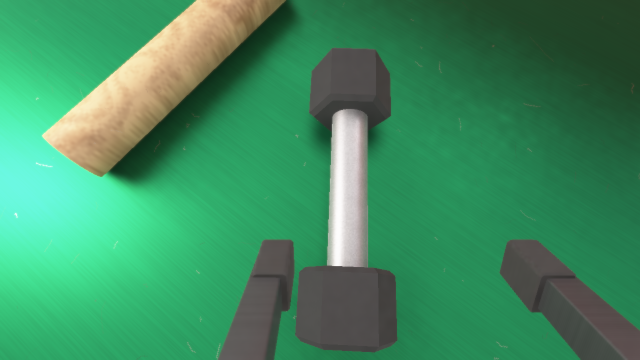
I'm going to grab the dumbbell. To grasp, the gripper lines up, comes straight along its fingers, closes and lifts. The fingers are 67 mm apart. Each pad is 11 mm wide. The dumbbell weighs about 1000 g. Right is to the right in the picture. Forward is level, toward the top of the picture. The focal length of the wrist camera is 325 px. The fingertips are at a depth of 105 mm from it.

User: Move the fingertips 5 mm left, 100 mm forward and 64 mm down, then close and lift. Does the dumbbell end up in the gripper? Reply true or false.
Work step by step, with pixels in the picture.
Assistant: Open fingertips: (299, 96) and (409, 96)
Their height above the table: 52 mm
Way in: clear.
Between the pads: nothing. They close 4 mm short of it.
Answer: false
